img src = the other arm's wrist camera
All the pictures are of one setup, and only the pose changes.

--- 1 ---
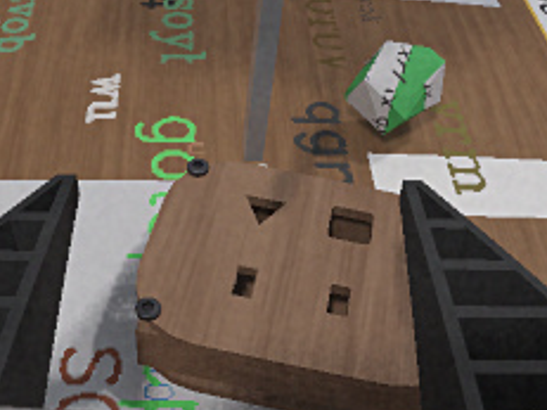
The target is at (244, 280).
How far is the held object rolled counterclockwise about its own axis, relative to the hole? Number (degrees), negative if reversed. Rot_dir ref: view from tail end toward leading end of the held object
14

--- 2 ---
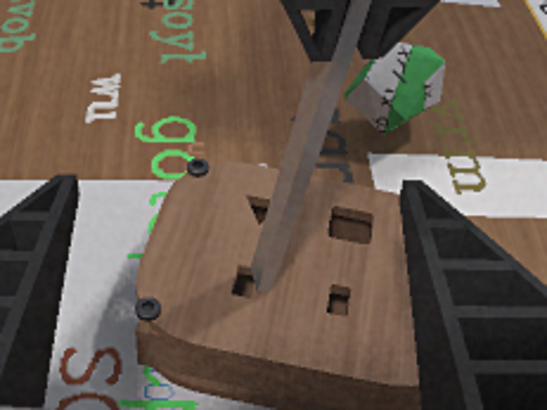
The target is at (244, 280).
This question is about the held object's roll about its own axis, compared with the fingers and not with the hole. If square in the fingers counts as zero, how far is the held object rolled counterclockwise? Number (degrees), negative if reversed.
0
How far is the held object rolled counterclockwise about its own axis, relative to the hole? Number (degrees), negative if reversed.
22

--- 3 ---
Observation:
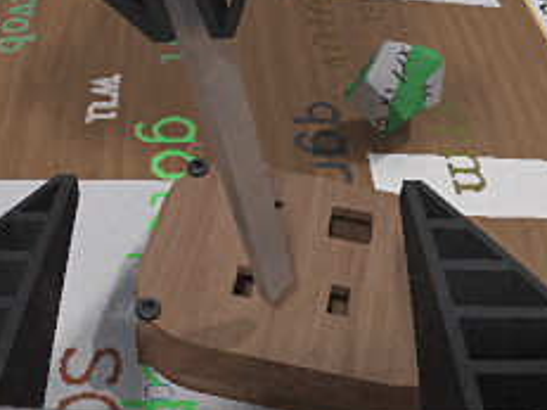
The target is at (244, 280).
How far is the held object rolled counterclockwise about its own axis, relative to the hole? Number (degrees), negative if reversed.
-28

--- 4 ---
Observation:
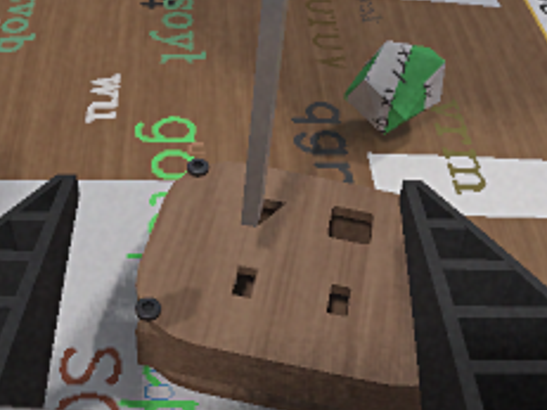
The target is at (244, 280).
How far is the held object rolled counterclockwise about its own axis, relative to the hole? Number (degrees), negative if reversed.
0

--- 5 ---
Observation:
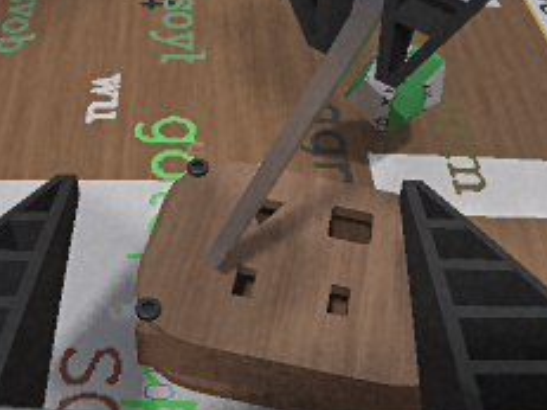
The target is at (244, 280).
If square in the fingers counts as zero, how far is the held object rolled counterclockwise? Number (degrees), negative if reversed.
6
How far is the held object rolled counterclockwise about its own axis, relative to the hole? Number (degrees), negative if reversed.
-20

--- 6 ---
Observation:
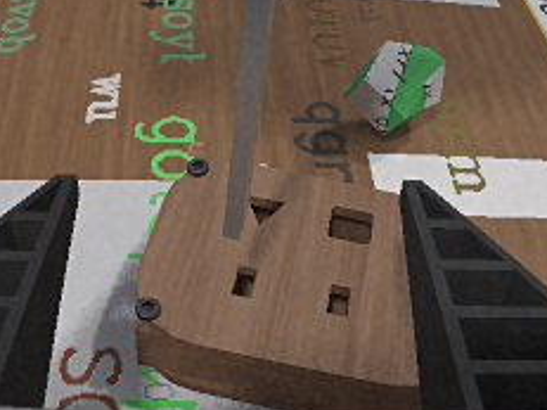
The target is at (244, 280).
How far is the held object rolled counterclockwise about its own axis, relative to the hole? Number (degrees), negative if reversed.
0

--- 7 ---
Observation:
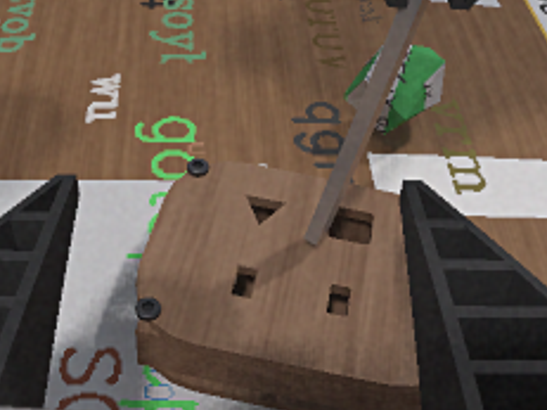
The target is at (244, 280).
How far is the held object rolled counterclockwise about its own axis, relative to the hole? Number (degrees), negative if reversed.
-20
